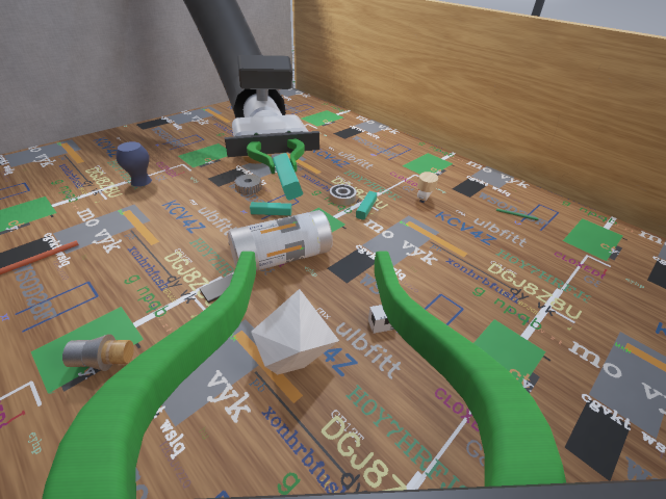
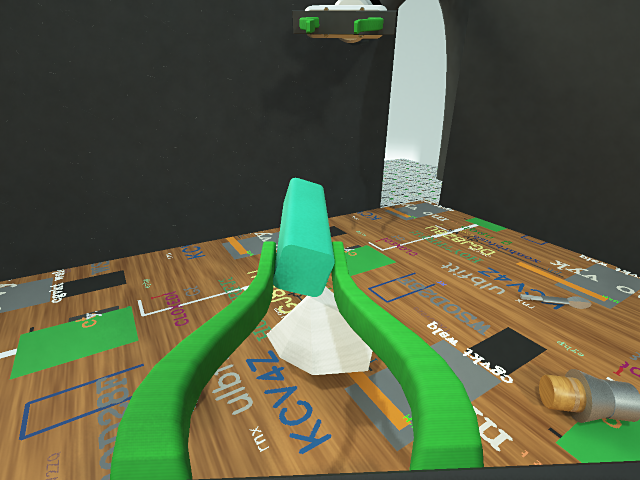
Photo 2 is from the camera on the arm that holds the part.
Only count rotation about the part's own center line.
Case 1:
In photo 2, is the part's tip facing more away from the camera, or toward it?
away
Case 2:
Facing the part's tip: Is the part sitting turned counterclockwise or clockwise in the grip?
counterclockwise
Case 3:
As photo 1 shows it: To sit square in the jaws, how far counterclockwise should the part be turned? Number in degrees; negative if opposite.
-17
